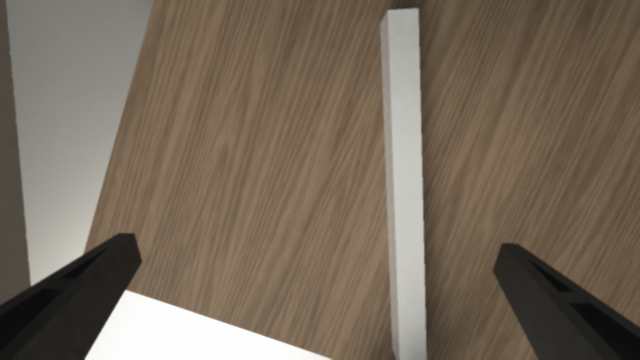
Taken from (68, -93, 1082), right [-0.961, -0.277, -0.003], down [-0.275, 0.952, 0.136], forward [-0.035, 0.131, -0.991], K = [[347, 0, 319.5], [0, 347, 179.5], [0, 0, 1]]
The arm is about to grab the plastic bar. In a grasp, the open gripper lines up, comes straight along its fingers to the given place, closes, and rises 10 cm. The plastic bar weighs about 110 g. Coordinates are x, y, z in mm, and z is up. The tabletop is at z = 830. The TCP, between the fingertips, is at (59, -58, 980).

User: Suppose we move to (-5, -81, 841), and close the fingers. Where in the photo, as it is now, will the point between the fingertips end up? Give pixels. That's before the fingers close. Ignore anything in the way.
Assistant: (415, 178)

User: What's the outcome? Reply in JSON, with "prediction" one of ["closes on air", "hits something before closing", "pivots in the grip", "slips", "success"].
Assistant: {"prediction": "success"}

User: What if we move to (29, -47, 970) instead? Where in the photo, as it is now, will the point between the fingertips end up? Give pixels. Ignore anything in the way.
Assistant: (394, 296)

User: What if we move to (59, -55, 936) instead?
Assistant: (316, 224)

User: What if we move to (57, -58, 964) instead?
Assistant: (323, 238)

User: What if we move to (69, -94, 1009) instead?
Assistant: (316, 126)
